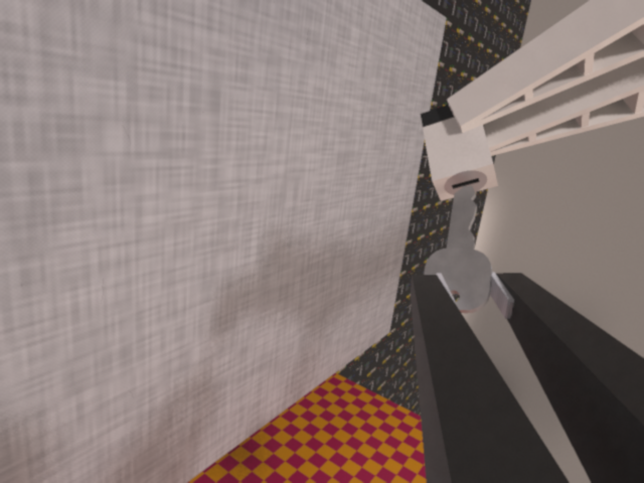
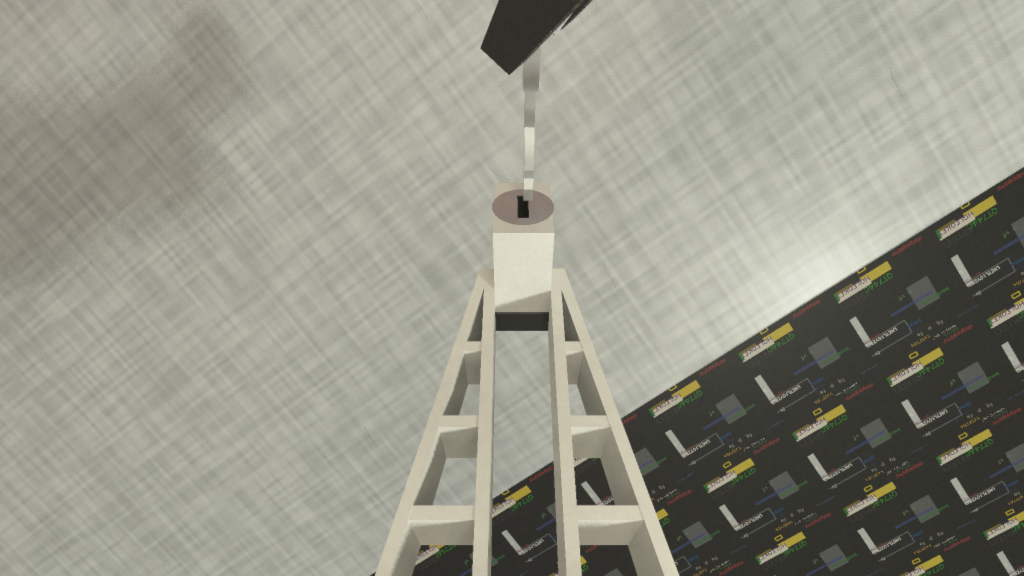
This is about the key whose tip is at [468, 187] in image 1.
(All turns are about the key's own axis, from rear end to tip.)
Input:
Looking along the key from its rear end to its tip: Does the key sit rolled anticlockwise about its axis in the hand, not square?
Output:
yes

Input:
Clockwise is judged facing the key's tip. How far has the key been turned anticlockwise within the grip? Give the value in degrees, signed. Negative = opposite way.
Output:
-25
